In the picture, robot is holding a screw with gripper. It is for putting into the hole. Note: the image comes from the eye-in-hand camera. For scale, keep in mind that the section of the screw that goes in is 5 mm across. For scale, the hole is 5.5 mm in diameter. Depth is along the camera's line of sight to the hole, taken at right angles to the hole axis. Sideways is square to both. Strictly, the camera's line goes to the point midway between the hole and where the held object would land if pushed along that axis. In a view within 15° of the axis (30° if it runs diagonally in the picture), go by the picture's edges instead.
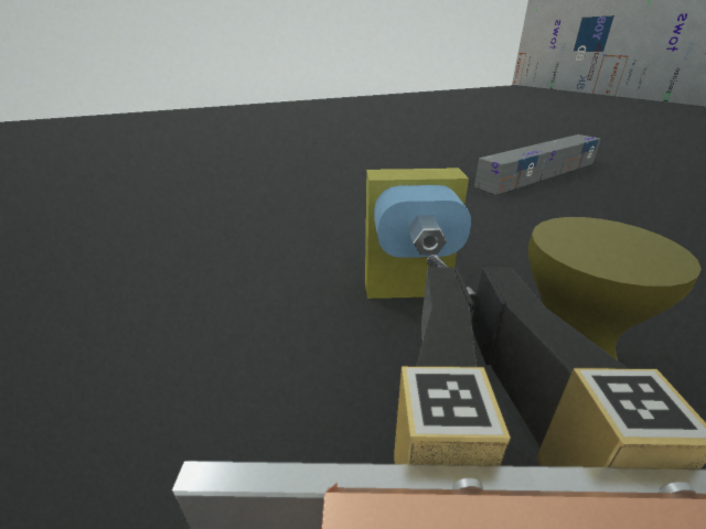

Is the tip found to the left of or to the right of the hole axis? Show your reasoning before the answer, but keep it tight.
Tip at (432, 259), hole at (430, 242)
Gap along the axis ≈ 10.8 mm
Pushed straight in, it lands at (426, 246)
Its miss has a component of 4.7 px left
Scale that way ≈ 2.47 px/mm
Offset = 4.7 / 2.47 = 1.9 mm
Final answer: left
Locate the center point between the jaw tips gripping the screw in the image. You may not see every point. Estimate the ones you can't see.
(464, 297)
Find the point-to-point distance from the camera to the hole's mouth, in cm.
15.6 cm
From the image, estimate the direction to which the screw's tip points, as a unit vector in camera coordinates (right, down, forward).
[-0.24, -0.52, 0.82]
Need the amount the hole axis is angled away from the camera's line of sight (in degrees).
31
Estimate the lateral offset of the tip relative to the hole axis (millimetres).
2.2
